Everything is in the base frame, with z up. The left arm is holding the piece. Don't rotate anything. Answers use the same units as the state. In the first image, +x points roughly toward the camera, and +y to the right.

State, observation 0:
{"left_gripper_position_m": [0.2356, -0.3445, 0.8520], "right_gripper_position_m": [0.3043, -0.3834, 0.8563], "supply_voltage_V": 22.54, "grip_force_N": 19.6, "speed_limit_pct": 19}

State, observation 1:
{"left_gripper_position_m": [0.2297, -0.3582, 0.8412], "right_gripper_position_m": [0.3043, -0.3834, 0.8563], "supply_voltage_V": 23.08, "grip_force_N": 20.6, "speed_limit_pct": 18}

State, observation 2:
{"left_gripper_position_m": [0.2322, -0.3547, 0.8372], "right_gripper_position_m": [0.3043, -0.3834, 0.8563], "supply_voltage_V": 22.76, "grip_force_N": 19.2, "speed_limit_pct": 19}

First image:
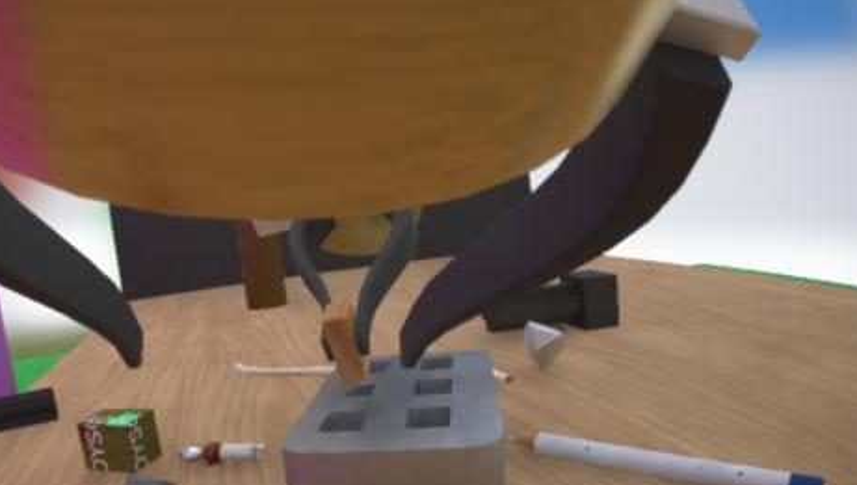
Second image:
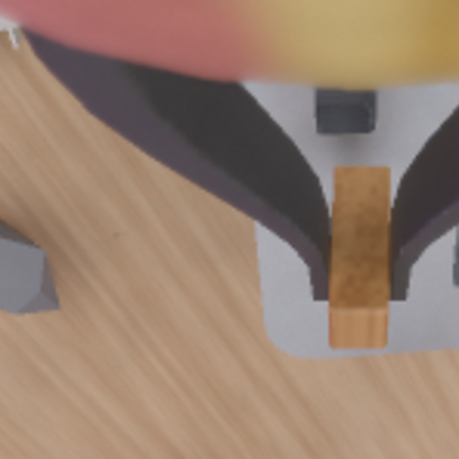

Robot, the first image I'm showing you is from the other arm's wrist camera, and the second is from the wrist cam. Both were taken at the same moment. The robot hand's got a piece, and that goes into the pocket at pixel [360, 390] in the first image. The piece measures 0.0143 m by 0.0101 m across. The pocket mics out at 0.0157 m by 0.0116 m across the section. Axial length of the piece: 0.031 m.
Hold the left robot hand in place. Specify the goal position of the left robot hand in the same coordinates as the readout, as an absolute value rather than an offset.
[0.2322, -0.3547, 0.8372]
